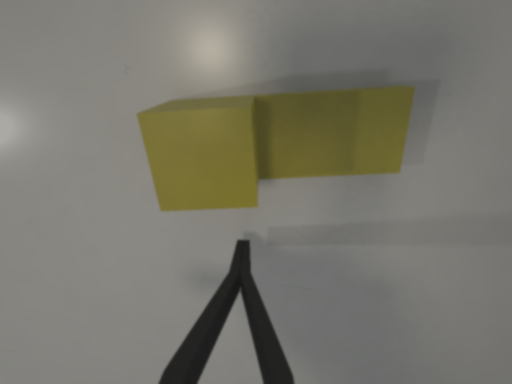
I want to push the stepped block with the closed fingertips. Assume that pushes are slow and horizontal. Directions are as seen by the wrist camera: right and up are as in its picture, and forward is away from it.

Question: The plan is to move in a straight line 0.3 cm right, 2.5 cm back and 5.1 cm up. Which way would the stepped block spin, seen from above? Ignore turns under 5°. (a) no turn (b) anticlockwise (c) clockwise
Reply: a

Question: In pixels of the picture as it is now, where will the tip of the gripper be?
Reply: (247, 168)

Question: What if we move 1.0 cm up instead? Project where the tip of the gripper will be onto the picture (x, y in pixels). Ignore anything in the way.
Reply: (243, 234)

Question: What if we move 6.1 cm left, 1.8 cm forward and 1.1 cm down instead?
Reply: (161, 258)

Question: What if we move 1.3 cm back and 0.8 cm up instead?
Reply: (242, 240)

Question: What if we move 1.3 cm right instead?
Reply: (263, 249)

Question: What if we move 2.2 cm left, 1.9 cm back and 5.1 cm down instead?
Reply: (203, 343)

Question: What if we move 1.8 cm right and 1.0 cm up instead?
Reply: (270, 233)
